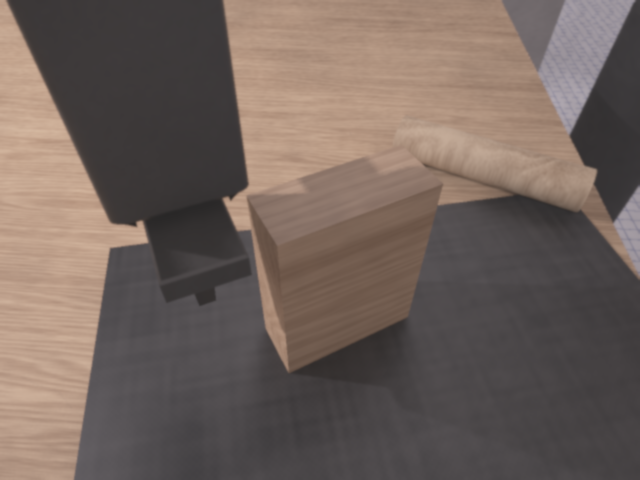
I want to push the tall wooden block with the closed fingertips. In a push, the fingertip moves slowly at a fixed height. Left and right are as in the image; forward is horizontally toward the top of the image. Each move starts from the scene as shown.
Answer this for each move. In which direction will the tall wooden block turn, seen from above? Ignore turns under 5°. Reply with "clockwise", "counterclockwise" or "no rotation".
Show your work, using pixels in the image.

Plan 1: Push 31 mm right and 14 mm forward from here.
Center of mass: [341, 266]
Path: [203, 291] to [295, 261]
Looking along the push, its line passes 1 mm left of the center of mass.
That leaves almost no lever to turn it.
Answer: no rotation

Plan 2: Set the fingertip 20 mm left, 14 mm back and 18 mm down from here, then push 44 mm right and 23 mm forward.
Center of mass: [341, 266]
Path: [150, 352] to [278, 299]
Looking along the push, its line passes 1 mm left of the center of mass.
That leaves almost no lever to turn it.
Answer: no rotation
